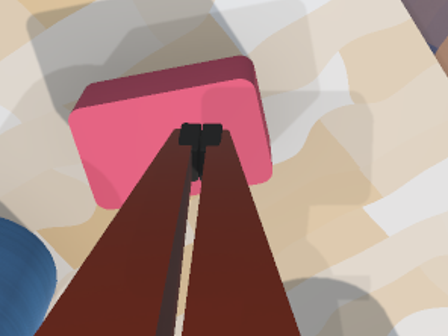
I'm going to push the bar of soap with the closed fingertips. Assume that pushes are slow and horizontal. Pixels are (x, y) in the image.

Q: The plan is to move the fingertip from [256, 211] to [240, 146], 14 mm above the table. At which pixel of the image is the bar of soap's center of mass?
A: [175, 132]

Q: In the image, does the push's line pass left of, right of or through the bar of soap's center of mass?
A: Right of it

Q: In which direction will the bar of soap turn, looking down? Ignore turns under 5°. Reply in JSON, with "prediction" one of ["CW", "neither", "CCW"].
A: {"prediction": "CCW"}
